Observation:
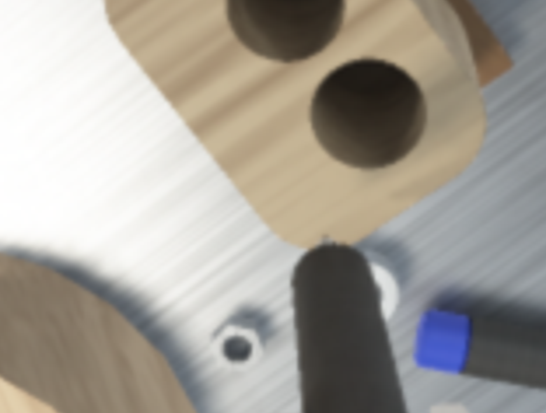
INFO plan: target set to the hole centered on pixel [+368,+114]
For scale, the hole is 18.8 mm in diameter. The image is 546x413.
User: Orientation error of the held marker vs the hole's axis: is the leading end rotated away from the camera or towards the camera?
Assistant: Away
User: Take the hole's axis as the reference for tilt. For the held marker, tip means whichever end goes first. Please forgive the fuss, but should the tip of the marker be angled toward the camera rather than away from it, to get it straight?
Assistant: Yes
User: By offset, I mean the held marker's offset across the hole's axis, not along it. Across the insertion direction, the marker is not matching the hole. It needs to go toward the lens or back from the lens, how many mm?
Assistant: Toward the lens, 17 mm.
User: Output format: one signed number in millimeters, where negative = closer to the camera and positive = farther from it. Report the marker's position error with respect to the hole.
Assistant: 17
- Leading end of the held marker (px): (325, 238)
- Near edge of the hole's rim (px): (370, 58)
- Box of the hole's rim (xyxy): [309, 58, 427, 169]
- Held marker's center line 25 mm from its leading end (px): (334, 294)
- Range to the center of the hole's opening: 23.2 cm
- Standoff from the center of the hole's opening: 11 mm
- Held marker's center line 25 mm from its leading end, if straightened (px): (321, 310)
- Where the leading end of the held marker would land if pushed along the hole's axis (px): (327, 212)
